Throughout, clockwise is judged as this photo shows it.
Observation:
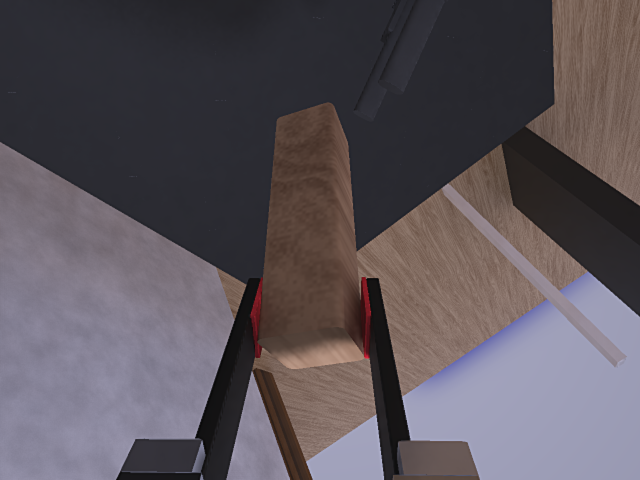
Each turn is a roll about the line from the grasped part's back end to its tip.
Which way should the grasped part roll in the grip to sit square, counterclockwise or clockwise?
Clockwise

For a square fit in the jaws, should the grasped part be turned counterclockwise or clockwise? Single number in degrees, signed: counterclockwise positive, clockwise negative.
-18.1
